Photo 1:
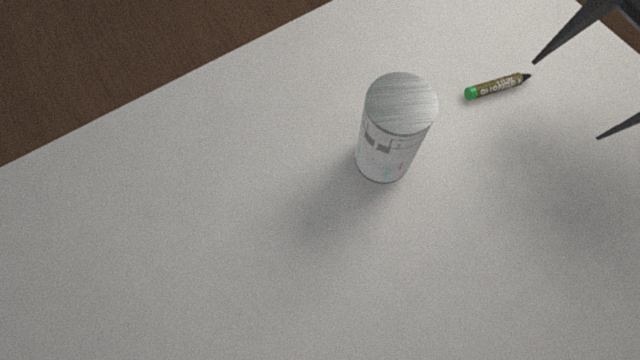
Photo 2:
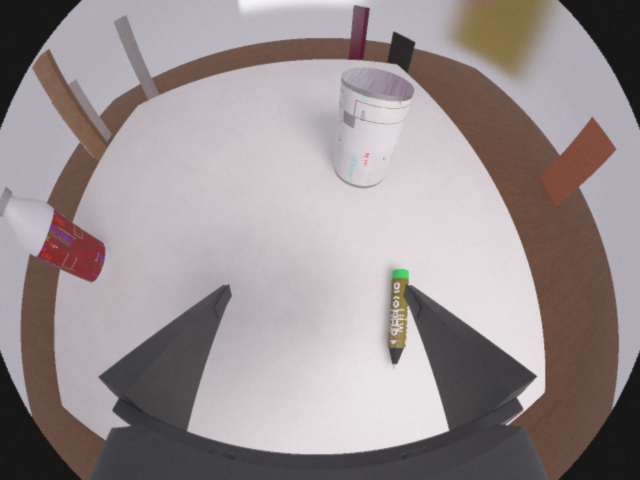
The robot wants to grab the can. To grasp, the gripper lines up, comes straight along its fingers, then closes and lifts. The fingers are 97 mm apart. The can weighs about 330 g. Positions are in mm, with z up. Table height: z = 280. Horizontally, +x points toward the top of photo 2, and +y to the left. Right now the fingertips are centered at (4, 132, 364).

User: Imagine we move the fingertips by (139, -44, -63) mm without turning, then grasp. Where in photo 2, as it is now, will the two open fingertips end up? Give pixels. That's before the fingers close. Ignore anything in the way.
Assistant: (313, 173) and (398, 176)

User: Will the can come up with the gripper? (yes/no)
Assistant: no
